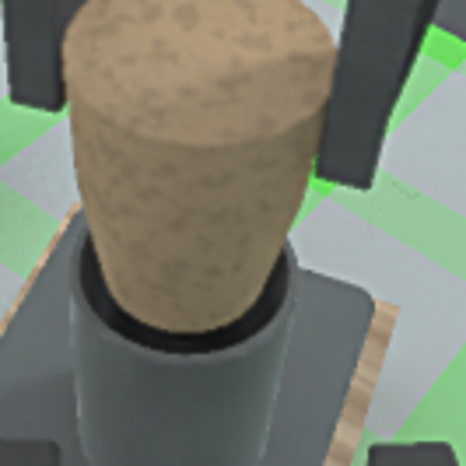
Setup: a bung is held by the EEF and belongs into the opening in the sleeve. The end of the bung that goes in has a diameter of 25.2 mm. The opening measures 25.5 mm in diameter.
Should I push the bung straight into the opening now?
Yes. It's lined up and straight, so slide it straight in.

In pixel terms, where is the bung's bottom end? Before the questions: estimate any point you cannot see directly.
(184, 265)

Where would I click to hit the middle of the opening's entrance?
(184, 266)

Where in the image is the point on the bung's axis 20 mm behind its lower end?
(193, 147)

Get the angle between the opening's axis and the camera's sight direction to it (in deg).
39.0

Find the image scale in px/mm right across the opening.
8.3

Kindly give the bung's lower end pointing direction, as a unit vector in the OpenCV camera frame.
[-0.12, 0.64, 0.76]

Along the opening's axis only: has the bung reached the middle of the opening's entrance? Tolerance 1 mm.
yes

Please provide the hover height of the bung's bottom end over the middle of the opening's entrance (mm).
0

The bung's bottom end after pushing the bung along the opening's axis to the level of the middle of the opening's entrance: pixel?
(184, 266)

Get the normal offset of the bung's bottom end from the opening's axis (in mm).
0
